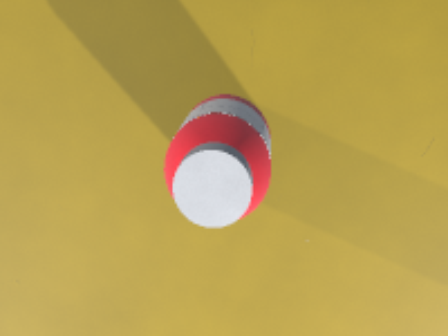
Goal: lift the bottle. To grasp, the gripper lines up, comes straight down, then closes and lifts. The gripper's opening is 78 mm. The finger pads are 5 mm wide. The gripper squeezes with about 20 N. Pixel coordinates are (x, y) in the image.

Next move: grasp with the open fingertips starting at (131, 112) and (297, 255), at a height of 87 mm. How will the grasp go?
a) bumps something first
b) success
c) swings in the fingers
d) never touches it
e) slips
b
